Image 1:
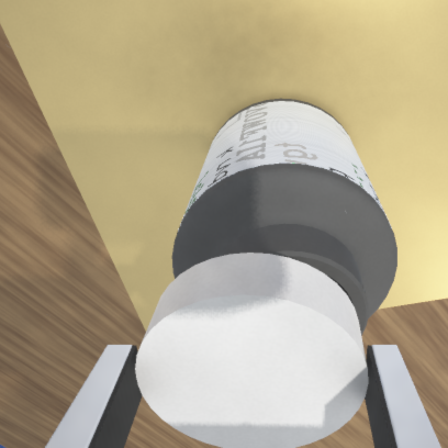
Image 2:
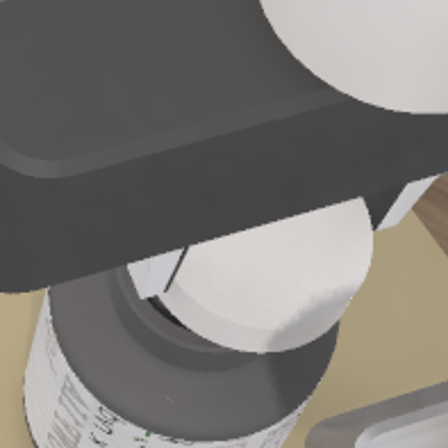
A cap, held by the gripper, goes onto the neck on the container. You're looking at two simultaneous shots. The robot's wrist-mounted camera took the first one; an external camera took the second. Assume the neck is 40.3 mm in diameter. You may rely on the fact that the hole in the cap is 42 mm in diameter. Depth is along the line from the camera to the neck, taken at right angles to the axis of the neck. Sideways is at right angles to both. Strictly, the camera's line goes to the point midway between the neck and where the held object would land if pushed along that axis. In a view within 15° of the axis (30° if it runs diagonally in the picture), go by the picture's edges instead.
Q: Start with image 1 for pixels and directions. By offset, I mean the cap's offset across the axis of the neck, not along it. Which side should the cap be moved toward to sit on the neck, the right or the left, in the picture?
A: right
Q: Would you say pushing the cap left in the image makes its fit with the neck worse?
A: Yes
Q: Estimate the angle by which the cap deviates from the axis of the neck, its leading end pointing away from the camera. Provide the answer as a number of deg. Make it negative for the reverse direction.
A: -0.6
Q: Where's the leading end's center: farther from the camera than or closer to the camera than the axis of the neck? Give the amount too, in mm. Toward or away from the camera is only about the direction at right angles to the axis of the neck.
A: 2.0 mm closer
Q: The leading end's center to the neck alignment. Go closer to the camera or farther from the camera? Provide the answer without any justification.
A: farther
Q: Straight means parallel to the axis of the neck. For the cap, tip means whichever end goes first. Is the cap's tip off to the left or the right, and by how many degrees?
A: The right, 2.3°
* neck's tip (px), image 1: (287, 319)
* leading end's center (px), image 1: (256, 333)
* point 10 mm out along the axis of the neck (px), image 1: (288, 355)
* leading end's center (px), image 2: (249, 251)
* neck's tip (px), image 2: (209, 263)
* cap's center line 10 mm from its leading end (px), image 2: (260, 229)
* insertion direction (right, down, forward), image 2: [-0.05, 0.49, 0.87]
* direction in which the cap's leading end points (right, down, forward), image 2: [-0.09, 0.51, 0.86]
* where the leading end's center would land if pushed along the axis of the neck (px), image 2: (244, 262)
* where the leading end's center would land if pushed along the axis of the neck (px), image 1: (257, 313)
